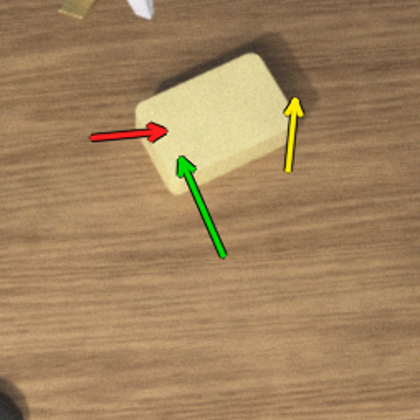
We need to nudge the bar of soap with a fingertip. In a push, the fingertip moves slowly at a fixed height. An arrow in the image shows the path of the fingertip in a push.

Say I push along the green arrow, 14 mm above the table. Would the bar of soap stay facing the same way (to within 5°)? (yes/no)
no
